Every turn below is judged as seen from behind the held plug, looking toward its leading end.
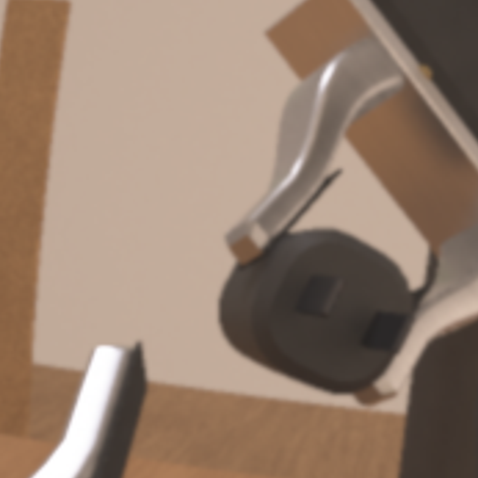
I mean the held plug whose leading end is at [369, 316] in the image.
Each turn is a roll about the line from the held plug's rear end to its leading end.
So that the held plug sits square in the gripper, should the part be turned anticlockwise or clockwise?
Anticlockwise
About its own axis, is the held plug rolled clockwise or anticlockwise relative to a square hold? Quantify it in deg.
Clockwise, 21.5°
